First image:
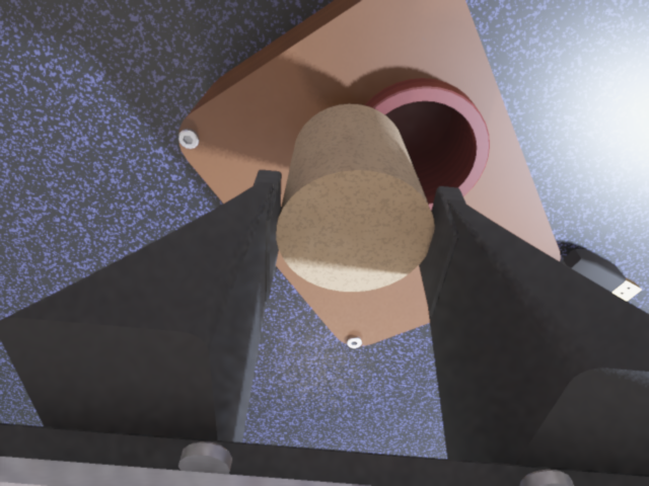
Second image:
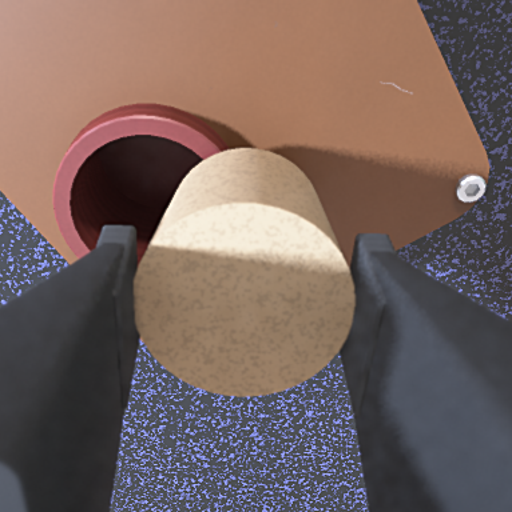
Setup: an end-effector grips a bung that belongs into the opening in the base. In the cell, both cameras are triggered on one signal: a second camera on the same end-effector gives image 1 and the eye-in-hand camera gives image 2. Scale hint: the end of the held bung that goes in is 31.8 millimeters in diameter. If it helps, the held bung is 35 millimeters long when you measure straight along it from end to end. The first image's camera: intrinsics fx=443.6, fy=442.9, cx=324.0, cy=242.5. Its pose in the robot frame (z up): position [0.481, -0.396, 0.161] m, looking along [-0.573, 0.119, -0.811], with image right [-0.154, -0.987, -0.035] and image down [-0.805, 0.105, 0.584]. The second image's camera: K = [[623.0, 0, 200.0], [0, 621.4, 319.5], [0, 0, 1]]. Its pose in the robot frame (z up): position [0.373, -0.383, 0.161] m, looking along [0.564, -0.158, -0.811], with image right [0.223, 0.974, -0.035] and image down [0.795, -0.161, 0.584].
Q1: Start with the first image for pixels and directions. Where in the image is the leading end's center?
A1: [348, 156]
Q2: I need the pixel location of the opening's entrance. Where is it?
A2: [418, 157]
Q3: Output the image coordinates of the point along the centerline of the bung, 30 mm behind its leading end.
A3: [353, 224]
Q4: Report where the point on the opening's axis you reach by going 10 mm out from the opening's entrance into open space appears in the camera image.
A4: [423, 173]
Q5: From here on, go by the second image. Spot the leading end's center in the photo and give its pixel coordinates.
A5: [245, 222]
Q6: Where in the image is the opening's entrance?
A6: [147, 211]
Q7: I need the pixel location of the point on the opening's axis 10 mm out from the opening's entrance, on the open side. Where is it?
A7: [142, 234]
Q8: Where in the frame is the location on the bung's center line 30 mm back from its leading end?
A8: [242, 294]
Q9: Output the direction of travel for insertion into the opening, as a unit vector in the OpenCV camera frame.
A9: [0.04, -0.58, 0.81]
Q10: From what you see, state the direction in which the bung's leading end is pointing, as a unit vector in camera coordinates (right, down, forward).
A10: [0.08, -0.51, 0.86]
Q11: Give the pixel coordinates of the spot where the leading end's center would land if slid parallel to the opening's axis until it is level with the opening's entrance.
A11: [244, 214]
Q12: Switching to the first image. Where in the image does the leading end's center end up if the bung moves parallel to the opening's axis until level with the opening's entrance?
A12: [348, 150]
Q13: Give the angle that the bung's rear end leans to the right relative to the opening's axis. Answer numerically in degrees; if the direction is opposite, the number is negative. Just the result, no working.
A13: 1
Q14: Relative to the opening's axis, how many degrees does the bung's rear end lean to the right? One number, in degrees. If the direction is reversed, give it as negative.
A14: 1
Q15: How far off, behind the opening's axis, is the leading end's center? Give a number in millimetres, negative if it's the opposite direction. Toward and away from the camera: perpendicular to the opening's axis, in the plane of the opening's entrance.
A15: -6.2
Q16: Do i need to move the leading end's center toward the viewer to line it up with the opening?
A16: No
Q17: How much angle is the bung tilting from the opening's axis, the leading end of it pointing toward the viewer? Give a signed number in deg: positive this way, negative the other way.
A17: 5
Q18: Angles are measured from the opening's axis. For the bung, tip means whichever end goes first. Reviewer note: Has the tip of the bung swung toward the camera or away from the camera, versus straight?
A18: The tip has swung 5° toward the camera.
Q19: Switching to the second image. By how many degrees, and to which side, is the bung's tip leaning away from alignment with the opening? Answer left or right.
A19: 3 degrees, right
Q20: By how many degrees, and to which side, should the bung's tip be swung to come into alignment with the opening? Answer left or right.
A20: 3 degrees, left
